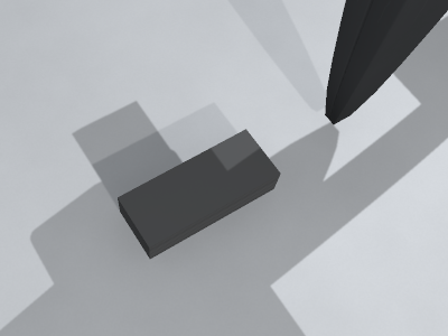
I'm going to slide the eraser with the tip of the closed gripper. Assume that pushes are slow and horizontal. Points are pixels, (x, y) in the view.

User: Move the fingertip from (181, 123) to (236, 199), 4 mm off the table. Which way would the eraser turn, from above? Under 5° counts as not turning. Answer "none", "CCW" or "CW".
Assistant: CW
